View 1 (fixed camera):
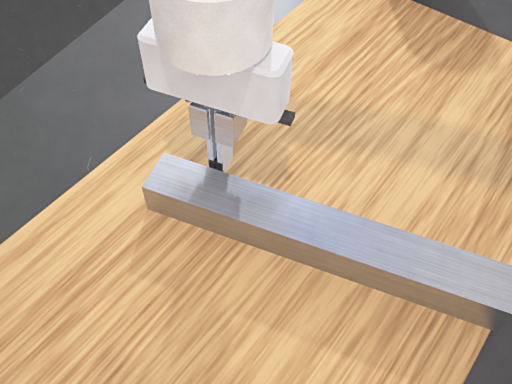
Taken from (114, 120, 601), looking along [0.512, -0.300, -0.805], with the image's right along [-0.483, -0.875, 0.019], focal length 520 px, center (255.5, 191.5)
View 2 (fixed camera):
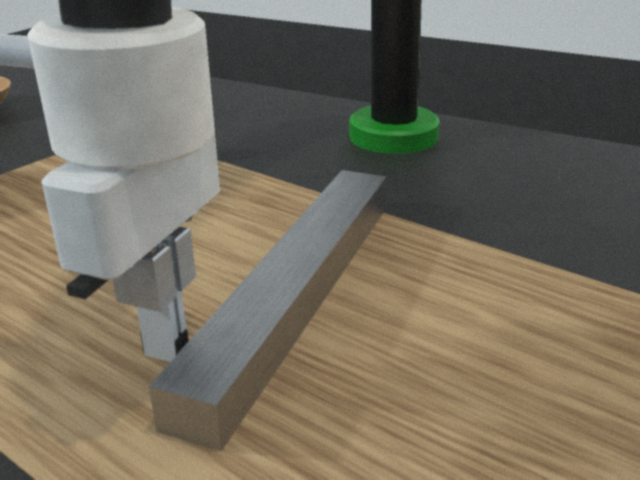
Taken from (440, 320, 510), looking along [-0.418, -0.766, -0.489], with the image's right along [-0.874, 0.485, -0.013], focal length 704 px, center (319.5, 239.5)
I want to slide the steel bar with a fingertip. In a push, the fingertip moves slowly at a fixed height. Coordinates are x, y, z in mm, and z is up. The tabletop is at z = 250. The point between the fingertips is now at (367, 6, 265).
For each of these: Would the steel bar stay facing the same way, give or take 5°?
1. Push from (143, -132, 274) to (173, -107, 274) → Yes
